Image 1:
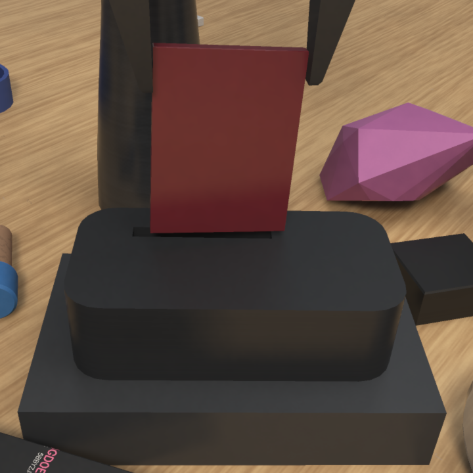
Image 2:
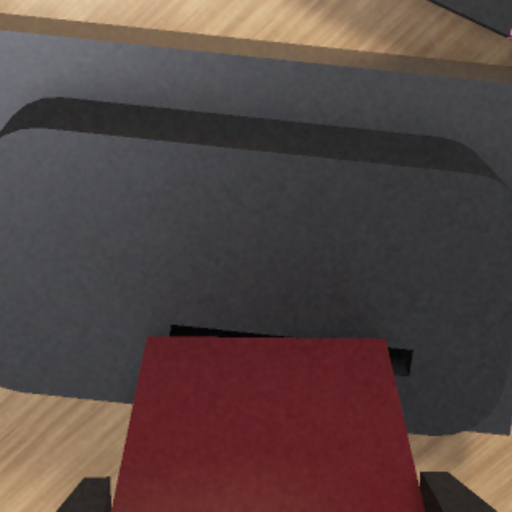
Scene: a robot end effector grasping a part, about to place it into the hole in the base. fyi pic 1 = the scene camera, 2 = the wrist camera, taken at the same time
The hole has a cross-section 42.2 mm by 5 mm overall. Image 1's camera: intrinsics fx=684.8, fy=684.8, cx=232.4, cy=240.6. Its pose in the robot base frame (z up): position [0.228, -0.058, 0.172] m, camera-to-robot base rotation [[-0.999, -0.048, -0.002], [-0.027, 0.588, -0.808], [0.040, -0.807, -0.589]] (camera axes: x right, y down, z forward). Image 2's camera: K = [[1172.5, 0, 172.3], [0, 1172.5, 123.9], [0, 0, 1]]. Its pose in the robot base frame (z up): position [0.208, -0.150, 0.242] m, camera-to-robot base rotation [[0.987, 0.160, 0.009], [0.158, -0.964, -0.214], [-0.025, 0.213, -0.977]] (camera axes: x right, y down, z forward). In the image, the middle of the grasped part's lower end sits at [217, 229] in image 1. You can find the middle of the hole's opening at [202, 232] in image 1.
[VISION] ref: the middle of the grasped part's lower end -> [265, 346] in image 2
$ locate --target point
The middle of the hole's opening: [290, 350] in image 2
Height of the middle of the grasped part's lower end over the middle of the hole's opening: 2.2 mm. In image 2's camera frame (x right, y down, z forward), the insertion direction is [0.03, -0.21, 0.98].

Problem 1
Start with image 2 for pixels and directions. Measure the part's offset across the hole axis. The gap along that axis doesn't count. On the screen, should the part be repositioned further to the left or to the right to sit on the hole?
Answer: It should be repositioned further to the right.
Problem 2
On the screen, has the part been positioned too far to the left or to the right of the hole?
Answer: It has been positioned too far to the left.
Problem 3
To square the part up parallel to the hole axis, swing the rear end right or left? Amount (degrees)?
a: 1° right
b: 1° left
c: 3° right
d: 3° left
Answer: c
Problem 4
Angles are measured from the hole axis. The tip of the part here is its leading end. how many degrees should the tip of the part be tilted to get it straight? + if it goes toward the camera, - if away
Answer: -3°
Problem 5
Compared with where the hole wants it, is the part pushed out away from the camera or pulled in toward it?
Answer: Pulled in
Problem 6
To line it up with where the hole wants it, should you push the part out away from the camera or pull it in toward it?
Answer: Push out
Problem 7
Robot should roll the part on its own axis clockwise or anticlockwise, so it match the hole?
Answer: clockwise
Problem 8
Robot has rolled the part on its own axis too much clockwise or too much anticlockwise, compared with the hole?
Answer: anticlockwise
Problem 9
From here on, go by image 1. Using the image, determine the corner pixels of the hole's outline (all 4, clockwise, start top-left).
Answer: [133, 226], [270, 229], [272, 238], [132, 236]
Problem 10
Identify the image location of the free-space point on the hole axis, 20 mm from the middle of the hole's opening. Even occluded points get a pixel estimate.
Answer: [203, 176]
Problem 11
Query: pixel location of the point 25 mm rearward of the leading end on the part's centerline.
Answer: [223, 154]
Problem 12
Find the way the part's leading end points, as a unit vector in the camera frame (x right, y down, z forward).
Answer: [-0.08, 0.84, 0.53]
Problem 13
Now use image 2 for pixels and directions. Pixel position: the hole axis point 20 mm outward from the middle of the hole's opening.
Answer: [299, 401]
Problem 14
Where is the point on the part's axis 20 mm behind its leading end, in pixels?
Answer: [266, 405]
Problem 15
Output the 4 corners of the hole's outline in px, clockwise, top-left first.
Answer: [170, 324], [413, 350], [409, 376], [167, 351]
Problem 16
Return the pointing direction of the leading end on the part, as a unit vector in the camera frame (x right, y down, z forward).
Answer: [0.07, -0.27, 0.96]
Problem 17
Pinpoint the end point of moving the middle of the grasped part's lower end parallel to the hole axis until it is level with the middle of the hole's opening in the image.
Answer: [264, 341]
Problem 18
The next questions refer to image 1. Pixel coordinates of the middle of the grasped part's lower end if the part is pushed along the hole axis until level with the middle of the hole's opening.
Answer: [217, 235]
